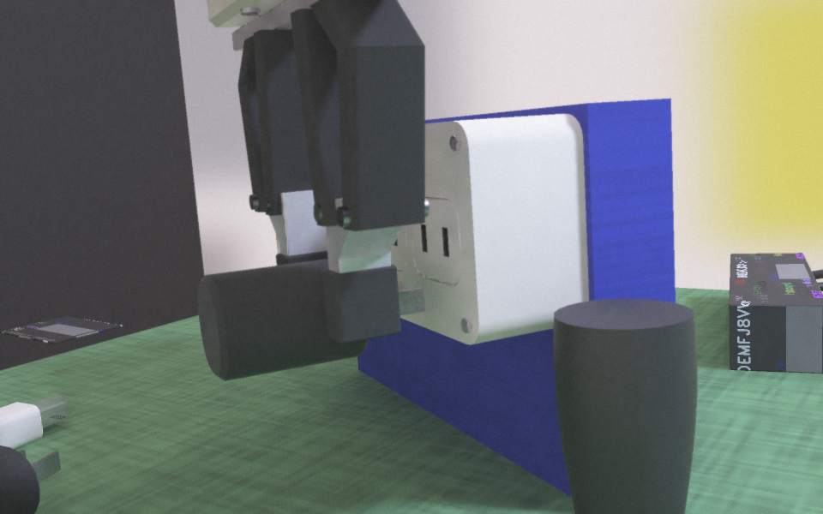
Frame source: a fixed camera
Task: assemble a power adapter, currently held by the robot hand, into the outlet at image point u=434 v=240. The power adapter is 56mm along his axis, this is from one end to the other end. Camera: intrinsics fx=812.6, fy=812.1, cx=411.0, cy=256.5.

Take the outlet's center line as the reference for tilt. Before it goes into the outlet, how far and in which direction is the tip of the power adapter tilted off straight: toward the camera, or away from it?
2° toward the camera
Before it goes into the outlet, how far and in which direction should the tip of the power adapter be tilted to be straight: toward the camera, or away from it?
2° away from the camera
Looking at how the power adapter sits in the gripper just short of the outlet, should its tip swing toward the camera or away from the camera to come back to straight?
Its tip should swing 2° away from the camera.
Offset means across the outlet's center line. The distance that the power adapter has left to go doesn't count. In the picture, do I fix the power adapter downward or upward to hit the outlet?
Fix it upward in the picture.
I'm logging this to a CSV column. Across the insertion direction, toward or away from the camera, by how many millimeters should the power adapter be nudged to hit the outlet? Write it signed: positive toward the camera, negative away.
2.6
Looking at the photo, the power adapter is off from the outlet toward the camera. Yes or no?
No
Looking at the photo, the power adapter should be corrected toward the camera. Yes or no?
Yes
